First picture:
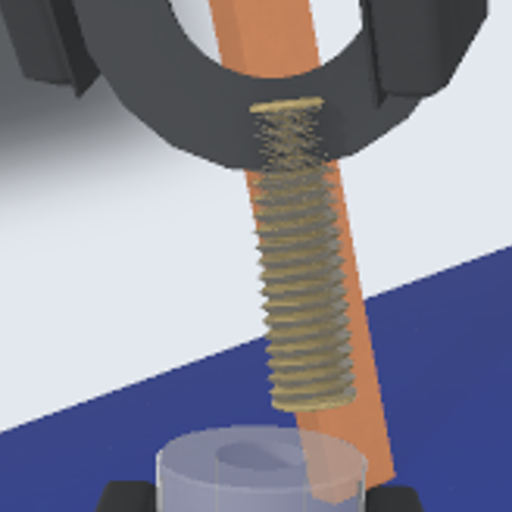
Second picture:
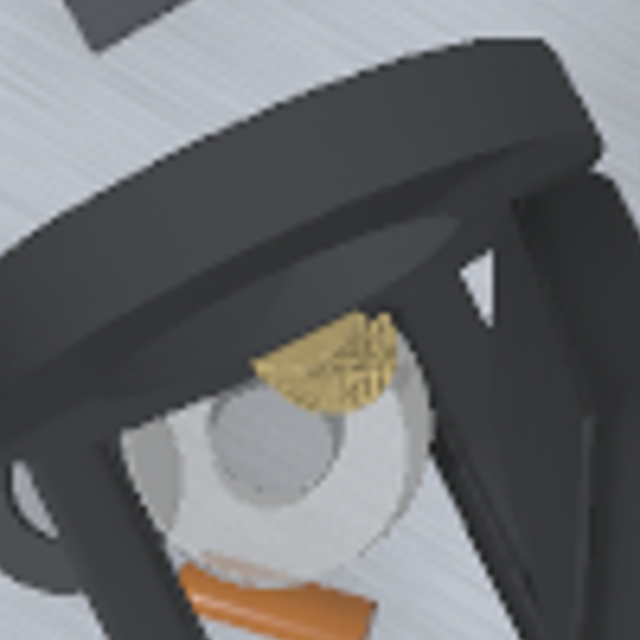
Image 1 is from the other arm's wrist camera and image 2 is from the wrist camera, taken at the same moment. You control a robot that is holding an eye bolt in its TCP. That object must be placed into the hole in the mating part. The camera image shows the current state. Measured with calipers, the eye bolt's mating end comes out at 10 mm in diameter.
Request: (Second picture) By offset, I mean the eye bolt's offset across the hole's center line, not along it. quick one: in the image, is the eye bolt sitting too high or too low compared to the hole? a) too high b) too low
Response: a

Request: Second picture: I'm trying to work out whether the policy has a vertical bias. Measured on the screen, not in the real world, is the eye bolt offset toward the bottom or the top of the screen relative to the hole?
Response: Top

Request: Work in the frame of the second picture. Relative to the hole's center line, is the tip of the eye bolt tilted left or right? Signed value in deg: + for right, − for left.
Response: +8

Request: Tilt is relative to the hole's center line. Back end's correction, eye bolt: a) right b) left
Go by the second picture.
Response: a
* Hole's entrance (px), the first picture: [261, 454]
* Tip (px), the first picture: [314, 402]
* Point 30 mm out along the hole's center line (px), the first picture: [267, 175]
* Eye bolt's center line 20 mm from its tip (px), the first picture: [296, 219]
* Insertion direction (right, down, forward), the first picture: [-0.02, 0.92, 0.39]
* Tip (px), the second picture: [332, 350]
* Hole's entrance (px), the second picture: [276, 424]
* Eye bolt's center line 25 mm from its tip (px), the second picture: [296, 308]
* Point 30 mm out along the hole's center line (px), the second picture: [286, 384]
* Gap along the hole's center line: 5 mm
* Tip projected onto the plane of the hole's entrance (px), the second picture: [329, 358]
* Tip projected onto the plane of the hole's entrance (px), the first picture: [312, 448]
